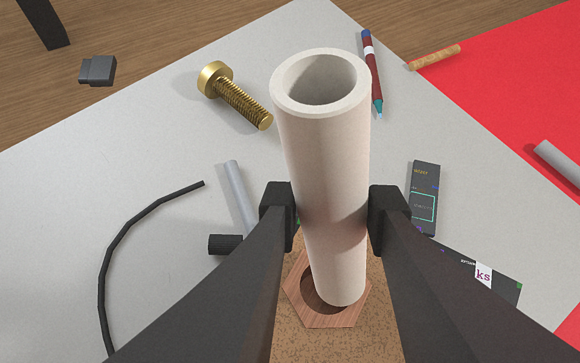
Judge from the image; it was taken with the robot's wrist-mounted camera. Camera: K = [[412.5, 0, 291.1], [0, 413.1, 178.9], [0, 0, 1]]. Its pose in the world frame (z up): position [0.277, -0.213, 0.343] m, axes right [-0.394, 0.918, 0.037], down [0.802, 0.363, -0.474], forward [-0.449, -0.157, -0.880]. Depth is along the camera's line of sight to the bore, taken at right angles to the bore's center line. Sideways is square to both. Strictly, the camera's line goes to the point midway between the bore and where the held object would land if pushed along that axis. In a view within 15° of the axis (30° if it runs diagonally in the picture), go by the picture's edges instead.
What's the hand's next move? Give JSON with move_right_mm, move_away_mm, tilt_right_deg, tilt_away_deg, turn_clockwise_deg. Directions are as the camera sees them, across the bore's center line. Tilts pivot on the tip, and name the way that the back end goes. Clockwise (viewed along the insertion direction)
{"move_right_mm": -4.4, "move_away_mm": -4.3, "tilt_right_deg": 12, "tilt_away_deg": -2, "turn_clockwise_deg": 0}
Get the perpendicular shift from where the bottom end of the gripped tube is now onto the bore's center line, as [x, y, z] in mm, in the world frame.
[3.9, -4.8, 0.0]
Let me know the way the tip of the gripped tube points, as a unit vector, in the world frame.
[0.05, 0.20, -0.98]
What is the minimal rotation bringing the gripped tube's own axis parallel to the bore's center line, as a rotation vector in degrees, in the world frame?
[-12, 3, 0]
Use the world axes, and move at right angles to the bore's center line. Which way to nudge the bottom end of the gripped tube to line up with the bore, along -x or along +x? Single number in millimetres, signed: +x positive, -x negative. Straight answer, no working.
3.9
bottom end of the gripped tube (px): (339, 281)
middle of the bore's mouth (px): (327, 286)
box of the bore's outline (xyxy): [299, 259, 354, 314]
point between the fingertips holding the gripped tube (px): (331, 204)
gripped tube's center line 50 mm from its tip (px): (334, 232)
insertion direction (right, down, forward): [-0.04, 0.47, 0.88]
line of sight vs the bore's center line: 15 degrees
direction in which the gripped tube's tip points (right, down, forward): [0.13, 0.58, 0.81]
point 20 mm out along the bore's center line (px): (332, 275)
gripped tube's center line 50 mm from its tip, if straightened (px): (358, 247)
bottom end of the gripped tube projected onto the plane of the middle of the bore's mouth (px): (339, 282)
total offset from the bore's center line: 6.2 mm
